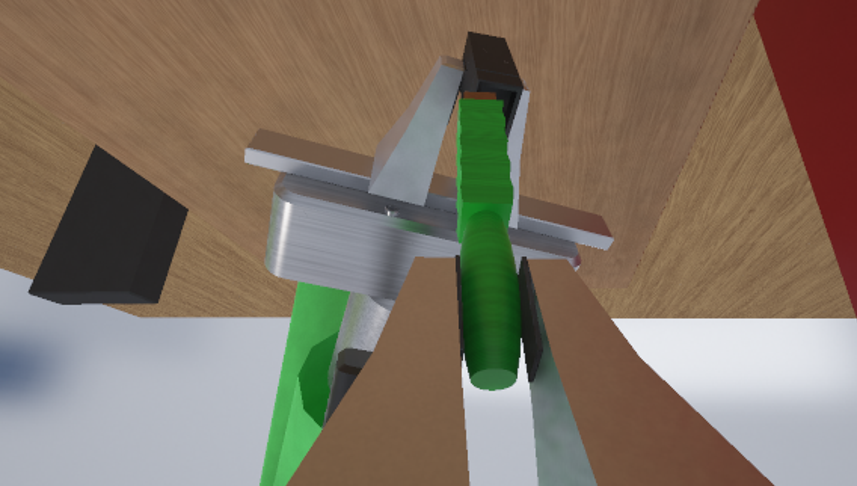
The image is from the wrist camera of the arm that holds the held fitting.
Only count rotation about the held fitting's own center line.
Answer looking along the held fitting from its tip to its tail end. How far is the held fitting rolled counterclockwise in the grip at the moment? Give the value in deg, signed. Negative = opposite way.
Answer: 0.3
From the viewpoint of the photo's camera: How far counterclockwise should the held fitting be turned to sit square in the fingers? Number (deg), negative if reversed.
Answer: 0.3
